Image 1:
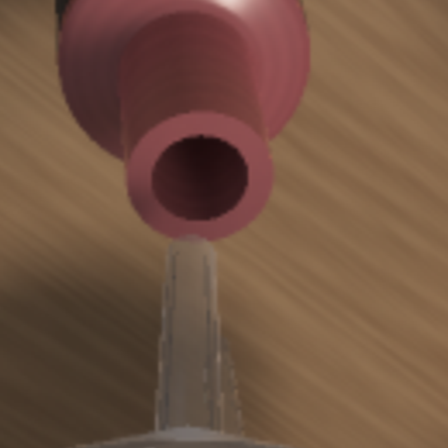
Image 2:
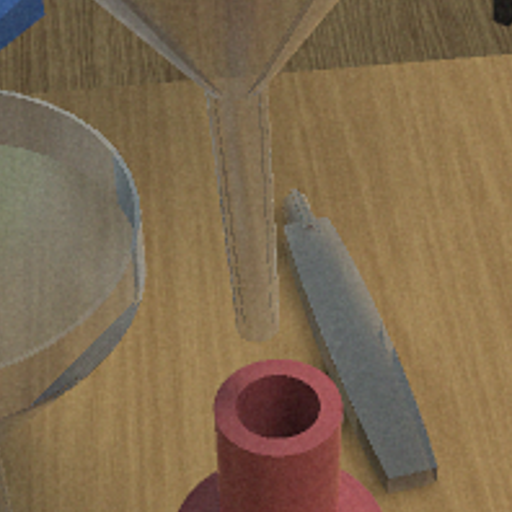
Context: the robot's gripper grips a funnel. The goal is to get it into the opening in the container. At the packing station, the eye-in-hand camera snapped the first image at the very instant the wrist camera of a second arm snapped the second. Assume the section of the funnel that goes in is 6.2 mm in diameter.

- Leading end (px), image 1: x=190, y=255
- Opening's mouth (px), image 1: x=200, y=178
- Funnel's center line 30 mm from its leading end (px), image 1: x=188, y=440
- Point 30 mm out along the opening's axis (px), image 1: x=221, y=342
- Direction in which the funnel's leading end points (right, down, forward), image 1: [0.00, -0.65, 0.76]
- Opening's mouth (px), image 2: x=278, y=406
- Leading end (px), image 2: x=258, y=327
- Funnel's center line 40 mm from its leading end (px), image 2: x=228, y=6
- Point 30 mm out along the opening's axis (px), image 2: x=275, y=214
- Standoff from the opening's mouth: 13.1 mm
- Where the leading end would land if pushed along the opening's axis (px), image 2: x=260, y=404
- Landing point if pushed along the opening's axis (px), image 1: x=182, y=189
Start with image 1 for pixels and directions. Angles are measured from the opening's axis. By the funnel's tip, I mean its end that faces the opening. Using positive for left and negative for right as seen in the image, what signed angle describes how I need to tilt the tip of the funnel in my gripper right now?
4°
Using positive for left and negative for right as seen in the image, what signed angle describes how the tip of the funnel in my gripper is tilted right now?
-4°
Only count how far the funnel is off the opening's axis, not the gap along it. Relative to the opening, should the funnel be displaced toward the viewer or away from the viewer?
Toward the viewer
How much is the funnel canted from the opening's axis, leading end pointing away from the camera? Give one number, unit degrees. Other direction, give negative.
1
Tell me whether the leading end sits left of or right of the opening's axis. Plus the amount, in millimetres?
Left, 1.9 mm
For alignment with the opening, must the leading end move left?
No
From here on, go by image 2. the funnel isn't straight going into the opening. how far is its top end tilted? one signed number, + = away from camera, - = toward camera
+3°
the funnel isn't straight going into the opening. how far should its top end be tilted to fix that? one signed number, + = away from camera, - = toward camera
-3°
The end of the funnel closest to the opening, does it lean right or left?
It leans right.
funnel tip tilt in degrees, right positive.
3
